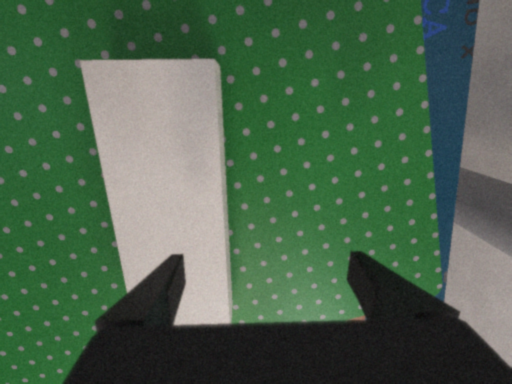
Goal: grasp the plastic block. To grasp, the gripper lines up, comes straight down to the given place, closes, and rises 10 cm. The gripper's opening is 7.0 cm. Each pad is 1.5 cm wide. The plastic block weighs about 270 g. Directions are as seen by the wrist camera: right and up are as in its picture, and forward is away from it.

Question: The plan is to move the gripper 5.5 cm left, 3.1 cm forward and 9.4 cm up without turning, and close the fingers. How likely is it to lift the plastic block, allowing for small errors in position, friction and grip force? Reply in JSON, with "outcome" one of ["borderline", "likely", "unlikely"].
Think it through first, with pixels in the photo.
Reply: Open fingertips: (97, 76) and (228, 77)
Their height above the table: 0.5 cm
Way in: clear.
The fingers overlap it by 2.7 cm from their tips.
Width at the pads: 5.8 cm
Once gripped, the pads press on it head-on.
Weight: about 270 g
Center of mass: (176, 214), 7.8 cm horizontally from the middle of where it's gripped
The pads can hold that.
Answer: {"outcome": "likely"}

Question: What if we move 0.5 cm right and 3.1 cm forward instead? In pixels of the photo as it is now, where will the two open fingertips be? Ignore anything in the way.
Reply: (209, 252) and (339, 250)

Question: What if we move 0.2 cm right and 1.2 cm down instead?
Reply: (189, 297) and (352, 293)

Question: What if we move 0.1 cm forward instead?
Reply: (185, 267) and (347, 265)
